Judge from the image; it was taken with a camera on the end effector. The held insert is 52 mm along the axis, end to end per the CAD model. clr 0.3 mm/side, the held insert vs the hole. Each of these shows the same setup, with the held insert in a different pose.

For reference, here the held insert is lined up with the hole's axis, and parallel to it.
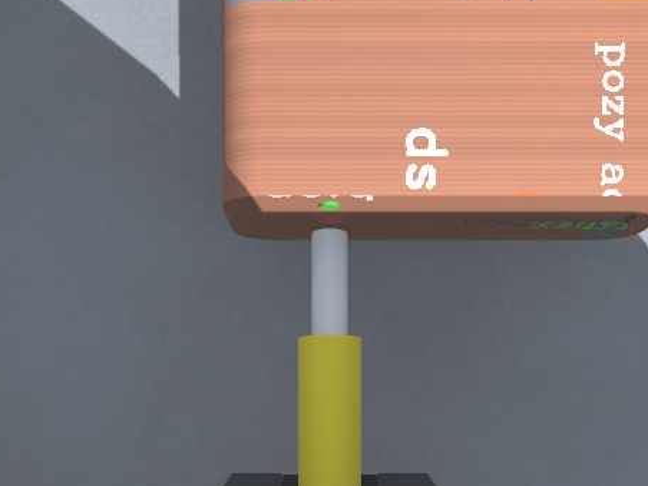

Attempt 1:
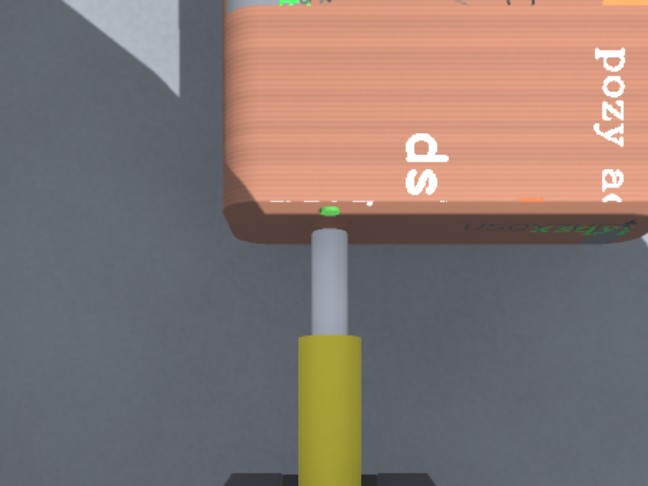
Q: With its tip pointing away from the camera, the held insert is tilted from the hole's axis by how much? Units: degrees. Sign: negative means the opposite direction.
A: 0
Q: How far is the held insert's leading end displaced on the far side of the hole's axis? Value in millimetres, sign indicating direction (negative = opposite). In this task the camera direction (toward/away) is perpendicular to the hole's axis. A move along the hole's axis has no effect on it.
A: 0.0
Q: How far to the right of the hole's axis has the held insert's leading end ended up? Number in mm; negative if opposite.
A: 0.0
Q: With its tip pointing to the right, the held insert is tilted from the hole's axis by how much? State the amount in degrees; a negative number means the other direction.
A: 0
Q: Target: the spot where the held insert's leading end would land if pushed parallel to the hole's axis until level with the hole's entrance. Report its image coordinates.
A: x=329, y=222
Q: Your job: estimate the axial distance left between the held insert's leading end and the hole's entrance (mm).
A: 1.1
